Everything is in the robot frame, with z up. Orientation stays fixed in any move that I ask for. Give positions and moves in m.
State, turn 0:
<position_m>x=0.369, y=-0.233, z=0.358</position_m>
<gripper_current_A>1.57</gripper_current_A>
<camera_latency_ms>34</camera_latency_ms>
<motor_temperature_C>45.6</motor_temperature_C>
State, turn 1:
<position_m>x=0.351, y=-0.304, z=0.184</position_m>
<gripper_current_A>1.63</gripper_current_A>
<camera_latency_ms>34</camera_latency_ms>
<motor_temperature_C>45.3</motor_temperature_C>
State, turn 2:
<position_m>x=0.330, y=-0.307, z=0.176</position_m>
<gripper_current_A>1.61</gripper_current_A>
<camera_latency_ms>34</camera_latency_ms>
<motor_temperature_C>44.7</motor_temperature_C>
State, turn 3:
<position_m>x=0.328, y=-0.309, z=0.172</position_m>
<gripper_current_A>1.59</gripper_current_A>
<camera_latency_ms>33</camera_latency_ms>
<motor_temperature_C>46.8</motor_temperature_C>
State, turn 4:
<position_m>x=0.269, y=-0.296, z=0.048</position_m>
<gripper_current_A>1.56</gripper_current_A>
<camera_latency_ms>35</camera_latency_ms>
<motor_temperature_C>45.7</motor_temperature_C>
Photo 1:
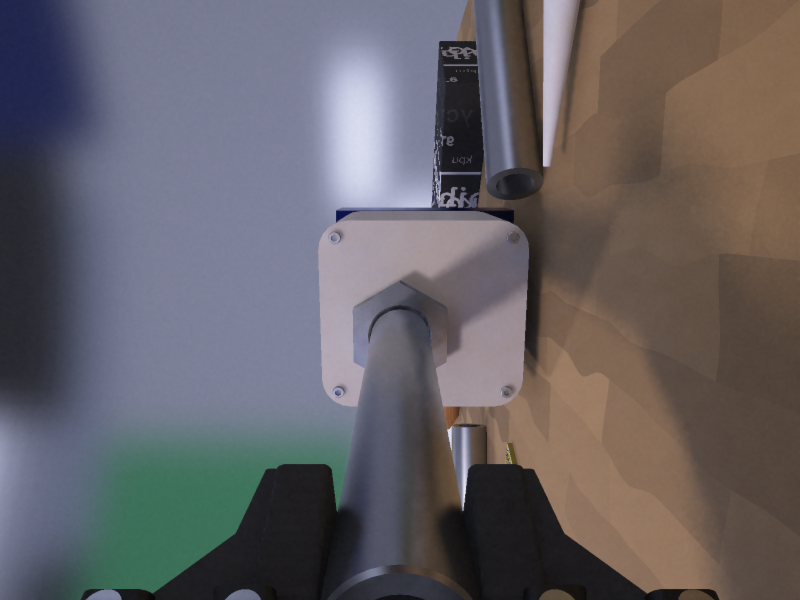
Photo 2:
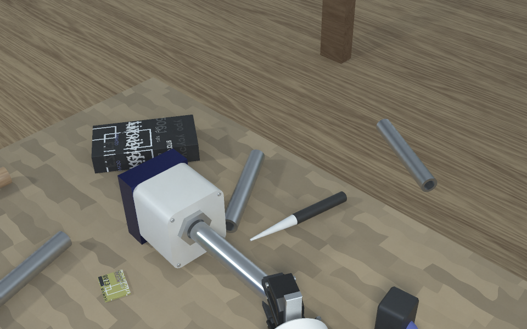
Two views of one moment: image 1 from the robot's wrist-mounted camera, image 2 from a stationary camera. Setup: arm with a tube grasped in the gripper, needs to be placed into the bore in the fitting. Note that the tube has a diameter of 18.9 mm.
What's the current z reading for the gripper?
0.048
